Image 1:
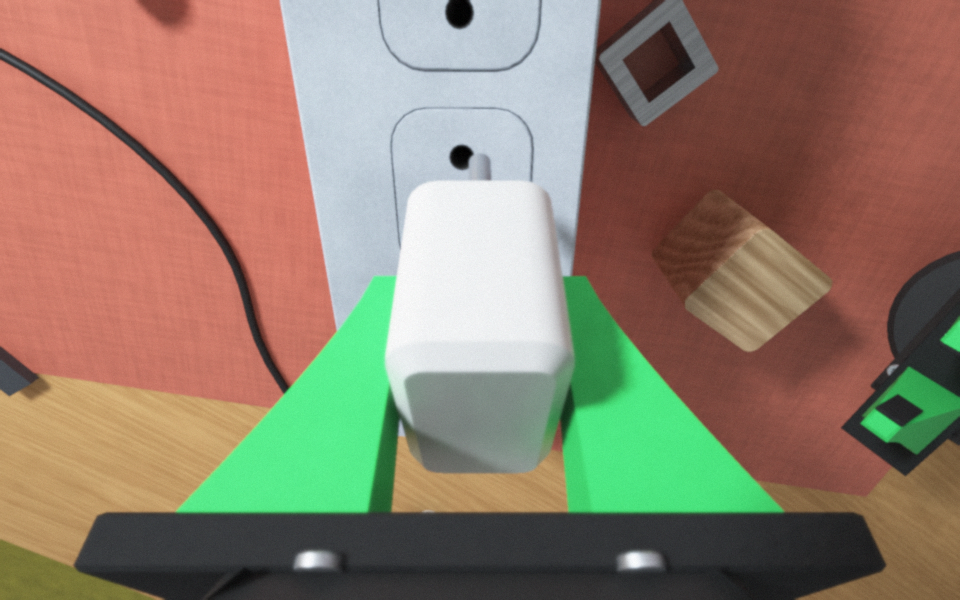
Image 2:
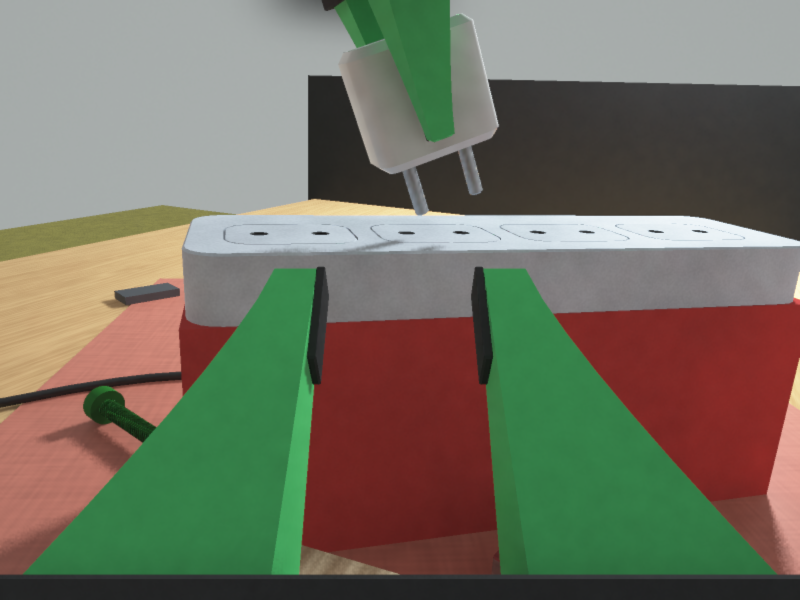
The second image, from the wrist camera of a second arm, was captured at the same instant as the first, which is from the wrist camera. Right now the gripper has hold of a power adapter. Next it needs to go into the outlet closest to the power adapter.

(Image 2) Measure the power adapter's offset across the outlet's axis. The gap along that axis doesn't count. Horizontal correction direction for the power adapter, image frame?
left
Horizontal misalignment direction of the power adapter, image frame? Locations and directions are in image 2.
right
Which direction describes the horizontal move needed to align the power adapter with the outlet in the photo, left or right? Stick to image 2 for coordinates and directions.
Left
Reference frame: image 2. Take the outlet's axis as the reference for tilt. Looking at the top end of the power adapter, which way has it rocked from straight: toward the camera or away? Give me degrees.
Toward the camera, 9°
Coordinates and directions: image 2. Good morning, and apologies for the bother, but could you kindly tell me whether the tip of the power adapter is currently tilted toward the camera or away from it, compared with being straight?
Away
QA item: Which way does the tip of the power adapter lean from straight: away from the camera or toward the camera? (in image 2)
The tip leans 9° away from the camera.
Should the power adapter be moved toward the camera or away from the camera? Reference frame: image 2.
away from the camera
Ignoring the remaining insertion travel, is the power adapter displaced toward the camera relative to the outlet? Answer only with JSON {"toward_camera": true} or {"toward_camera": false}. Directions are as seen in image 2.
{"toward_camera": true}
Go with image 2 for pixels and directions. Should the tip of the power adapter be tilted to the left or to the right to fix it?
The tip should be tilted to the left.
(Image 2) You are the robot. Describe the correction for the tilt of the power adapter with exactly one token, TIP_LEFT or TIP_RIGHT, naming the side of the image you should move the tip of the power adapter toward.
TIP_LEFT
